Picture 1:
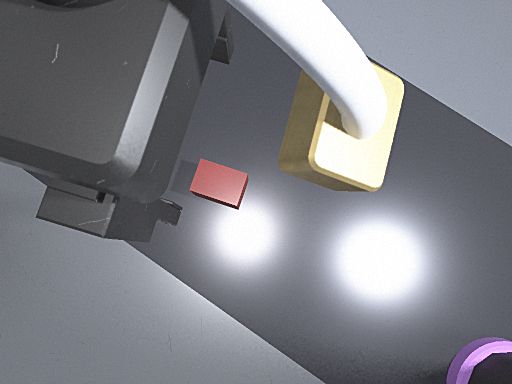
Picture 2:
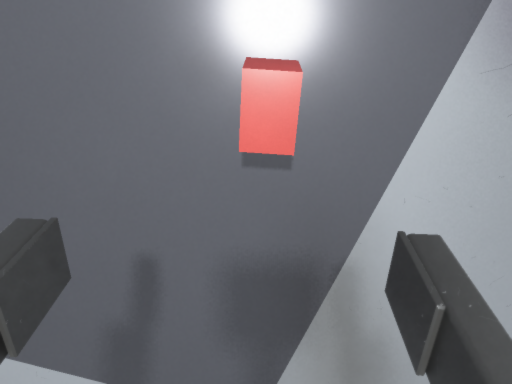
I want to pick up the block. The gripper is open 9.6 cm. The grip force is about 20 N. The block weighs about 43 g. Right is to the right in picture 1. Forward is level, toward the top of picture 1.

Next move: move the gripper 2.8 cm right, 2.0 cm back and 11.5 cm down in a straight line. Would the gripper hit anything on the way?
No
